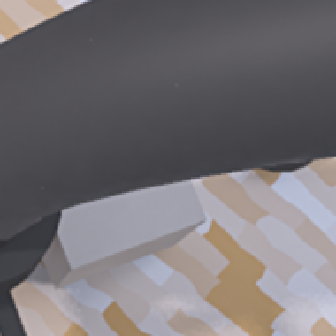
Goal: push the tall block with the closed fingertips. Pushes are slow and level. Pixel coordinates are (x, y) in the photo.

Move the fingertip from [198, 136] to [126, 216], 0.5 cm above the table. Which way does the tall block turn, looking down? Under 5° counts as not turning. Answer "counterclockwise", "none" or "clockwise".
none
